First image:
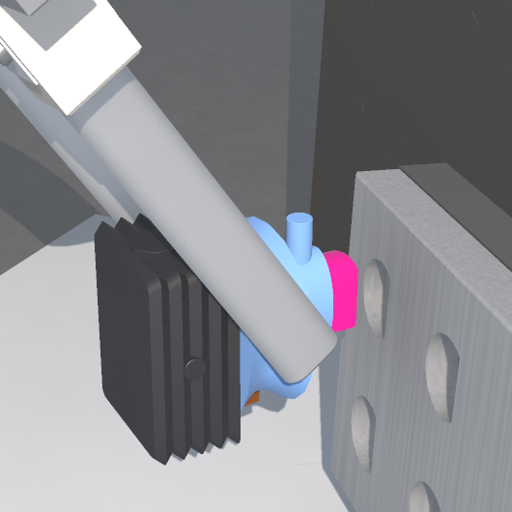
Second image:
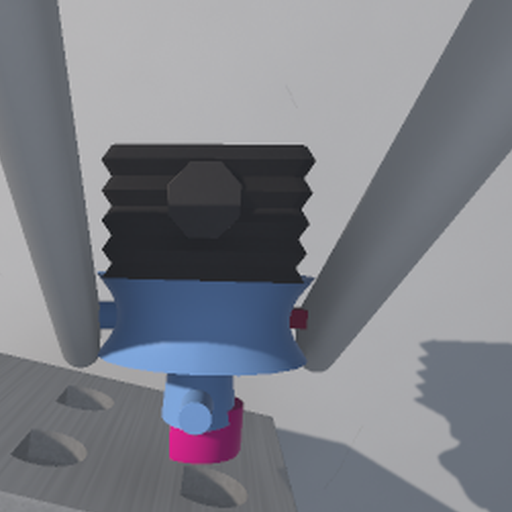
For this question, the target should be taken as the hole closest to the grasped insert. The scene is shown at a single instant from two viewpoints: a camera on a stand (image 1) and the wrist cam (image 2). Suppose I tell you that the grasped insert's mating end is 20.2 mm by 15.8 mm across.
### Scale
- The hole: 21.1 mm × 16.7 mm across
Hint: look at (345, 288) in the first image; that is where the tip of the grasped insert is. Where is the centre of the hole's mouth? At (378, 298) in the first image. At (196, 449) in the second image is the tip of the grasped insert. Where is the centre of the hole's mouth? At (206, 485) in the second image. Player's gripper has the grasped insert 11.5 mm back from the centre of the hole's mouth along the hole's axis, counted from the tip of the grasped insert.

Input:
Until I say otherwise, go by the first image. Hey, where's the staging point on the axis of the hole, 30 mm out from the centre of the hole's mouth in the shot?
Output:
(269, 308)
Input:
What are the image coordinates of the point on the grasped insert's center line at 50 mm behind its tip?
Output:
(166, 333)
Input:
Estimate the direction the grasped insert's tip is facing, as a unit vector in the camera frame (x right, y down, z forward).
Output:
[0.90, -0.20, 0.39]
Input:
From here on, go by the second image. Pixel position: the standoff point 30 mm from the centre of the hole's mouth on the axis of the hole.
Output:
(237, 371)
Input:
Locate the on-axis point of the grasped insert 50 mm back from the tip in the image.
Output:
(207, 220)
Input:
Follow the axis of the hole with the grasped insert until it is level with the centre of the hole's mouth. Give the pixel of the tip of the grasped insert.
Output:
(185, 492)
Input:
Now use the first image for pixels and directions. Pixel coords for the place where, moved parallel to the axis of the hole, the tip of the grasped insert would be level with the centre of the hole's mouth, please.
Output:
(387, 284)
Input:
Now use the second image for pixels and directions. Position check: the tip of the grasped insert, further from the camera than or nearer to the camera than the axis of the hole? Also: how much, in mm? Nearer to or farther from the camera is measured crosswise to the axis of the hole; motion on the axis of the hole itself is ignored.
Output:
nearer, 7.0 mm
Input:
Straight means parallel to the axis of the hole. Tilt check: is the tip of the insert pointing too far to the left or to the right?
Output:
right
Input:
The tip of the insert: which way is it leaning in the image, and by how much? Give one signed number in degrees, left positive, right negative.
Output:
-11°
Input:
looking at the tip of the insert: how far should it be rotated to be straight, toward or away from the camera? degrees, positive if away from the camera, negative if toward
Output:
+2°
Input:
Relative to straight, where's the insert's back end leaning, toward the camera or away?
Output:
It's leaning away from the camera.
